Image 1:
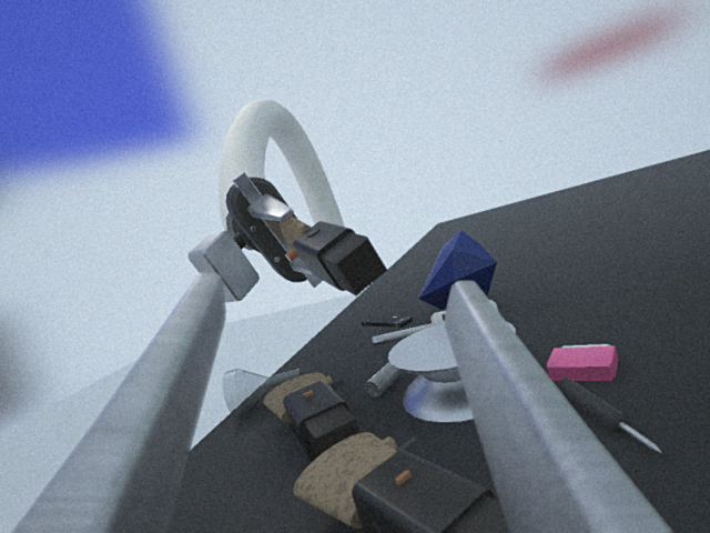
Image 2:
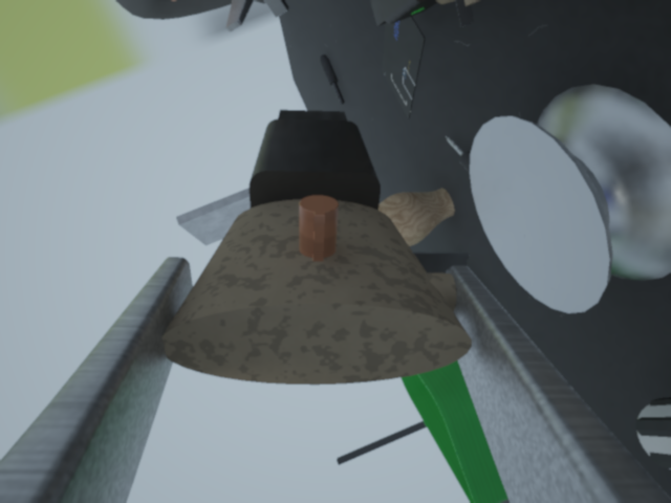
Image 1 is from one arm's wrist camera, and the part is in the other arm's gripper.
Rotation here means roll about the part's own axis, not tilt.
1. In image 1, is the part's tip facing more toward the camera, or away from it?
toward
